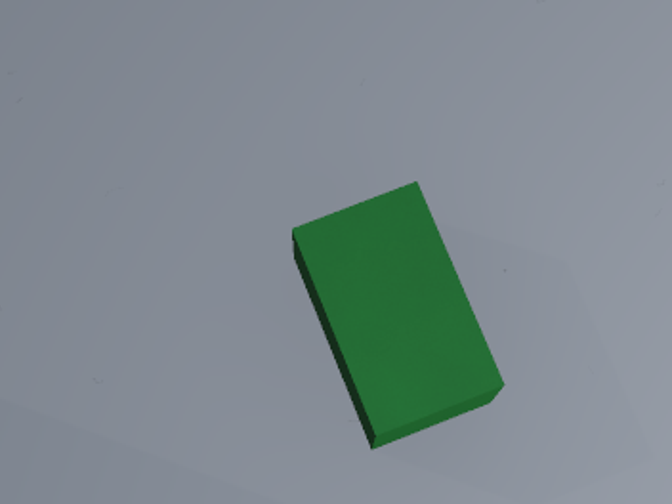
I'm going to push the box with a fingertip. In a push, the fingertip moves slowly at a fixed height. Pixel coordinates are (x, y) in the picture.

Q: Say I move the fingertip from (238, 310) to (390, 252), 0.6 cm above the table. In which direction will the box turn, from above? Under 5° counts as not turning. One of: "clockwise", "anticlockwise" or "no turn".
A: clockwise
